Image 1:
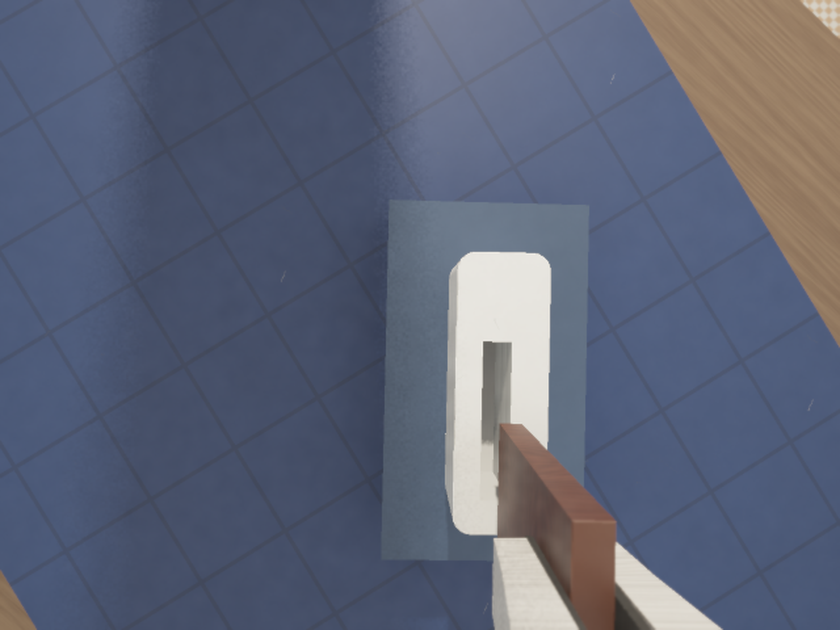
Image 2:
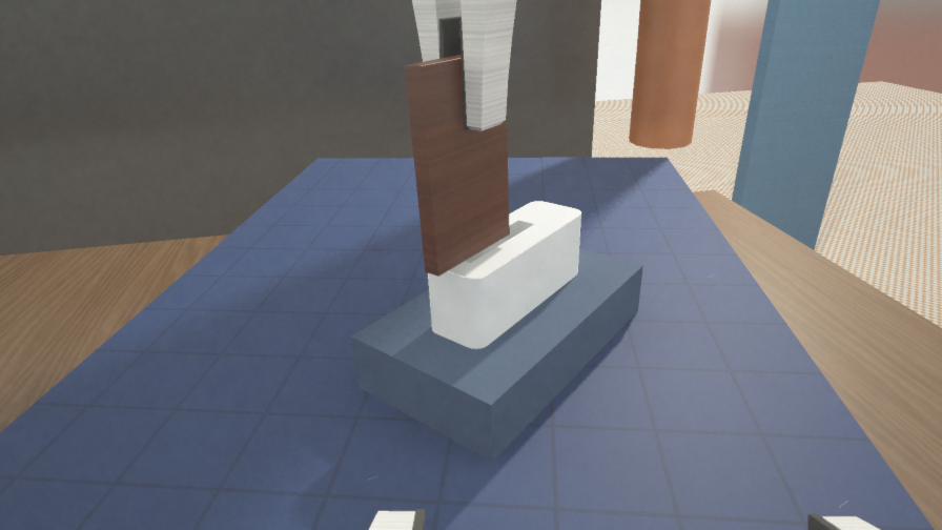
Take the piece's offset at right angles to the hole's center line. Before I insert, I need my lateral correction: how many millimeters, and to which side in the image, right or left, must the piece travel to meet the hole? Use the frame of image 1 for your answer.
3 mm, left

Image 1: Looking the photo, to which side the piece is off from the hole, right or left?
Right

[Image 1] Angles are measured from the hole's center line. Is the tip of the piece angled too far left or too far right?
Too far right

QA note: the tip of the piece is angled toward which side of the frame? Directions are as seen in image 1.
Right

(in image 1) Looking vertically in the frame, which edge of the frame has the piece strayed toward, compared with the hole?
The bottom edge

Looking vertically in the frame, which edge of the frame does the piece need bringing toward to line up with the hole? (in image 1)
The top edge
